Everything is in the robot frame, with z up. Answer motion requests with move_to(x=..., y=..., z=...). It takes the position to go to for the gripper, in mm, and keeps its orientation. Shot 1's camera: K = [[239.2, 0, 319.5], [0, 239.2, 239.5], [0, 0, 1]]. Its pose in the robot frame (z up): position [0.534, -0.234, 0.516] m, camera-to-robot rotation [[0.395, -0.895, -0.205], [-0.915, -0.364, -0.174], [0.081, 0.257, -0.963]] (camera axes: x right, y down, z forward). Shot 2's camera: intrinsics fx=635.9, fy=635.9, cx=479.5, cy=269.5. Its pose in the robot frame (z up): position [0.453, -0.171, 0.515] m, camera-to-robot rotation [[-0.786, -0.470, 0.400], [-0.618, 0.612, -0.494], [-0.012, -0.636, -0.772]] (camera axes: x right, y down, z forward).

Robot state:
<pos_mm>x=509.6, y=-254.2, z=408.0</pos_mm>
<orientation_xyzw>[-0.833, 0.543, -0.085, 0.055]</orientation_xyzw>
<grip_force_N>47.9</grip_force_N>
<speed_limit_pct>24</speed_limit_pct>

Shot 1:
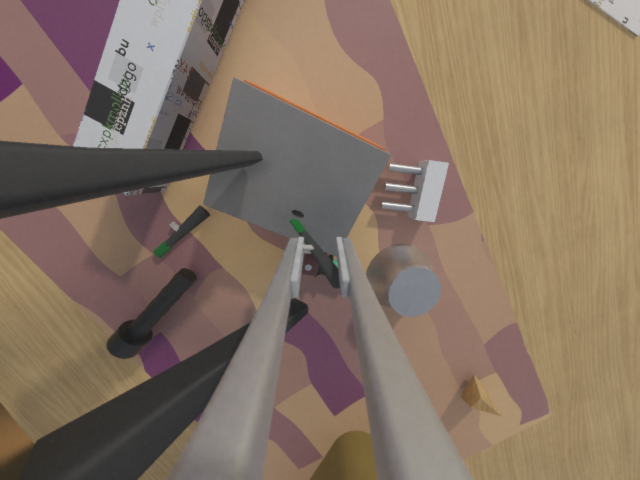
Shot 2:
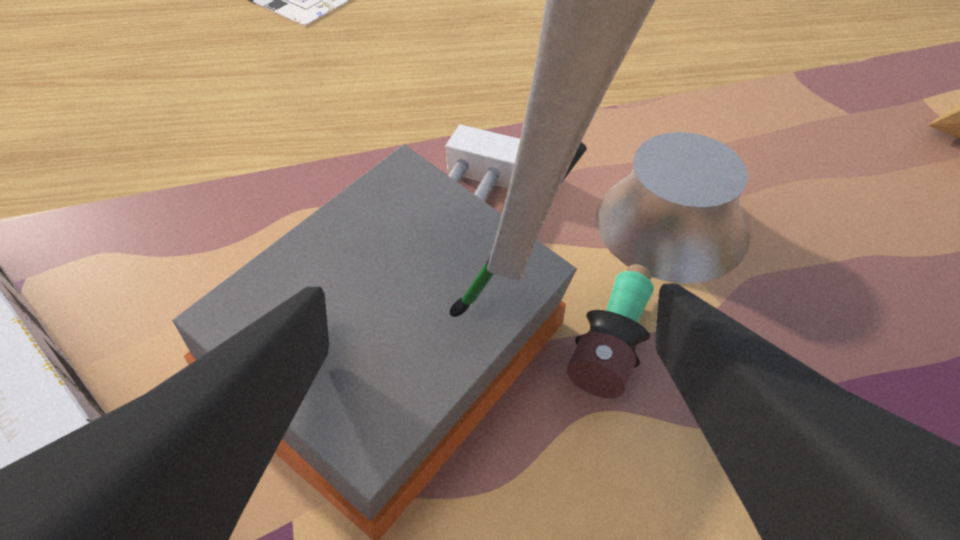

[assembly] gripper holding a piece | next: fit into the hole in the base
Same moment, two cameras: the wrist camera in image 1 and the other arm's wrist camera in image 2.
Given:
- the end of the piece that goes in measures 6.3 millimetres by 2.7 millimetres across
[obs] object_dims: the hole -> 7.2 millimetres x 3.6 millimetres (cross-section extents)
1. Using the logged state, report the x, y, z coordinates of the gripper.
x=509.6, y=-254.2, z=408.0
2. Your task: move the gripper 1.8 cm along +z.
move_to(x=509.6, y=-254.2, z=426.0)
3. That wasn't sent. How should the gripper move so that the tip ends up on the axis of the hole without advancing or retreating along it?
move_to(x=511.6, y=-254.7, z=408.4)
